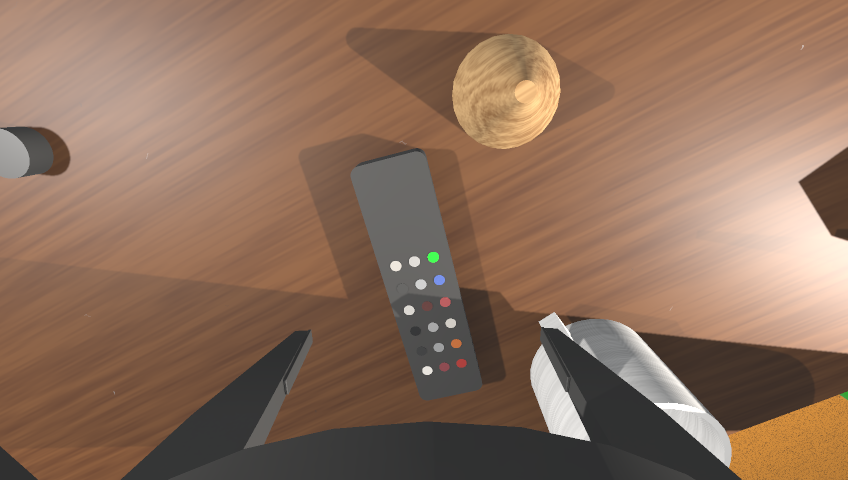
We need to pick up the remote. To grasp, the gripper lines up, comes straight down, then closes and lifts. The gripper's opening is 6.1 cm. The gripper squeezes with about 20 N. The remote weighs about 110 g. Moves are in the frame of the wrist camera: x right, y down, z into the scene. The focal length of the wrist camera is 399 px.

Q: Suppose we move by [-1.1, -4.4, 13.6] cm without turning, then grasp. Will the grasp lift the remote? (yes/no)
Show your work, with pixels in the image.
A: Open fingertips: [356, 210] and [456, 209]
Their height above the table: 1.2 cm
Way in: clear.
The fingers overlap it by 0.6 cm from their tips.
Width at the pads: 4.6 cm
Once gripped, the pads press on it about 10° from head-on.
Weight: about 110 g
Center of mass: [422, 283], 5.3 cm horizontally from the middle of where it's gripped
The pads can hold that.
Answer: yes
